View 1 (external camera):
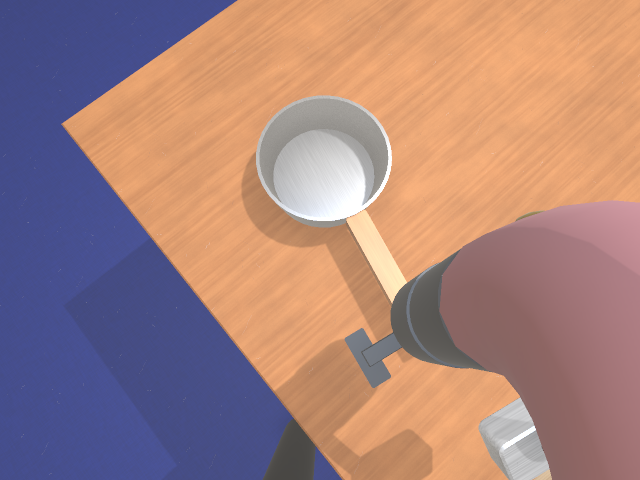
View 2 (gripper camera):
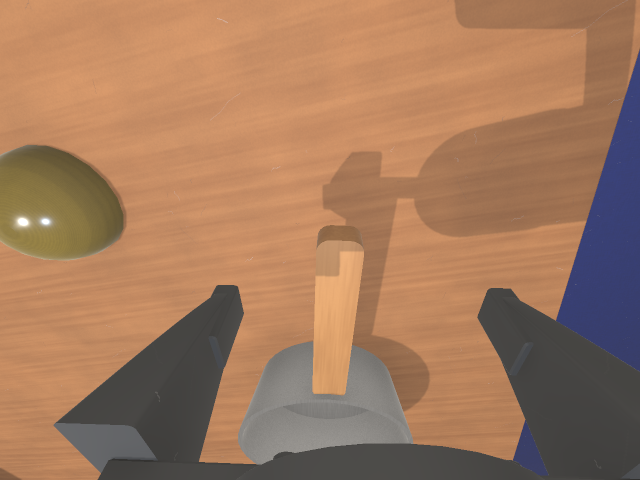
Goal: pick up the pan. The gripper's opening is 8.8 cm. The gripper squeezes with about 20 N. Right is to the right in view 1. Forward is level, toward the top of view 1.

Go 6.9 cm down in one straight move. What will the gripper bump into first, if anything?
Nothing
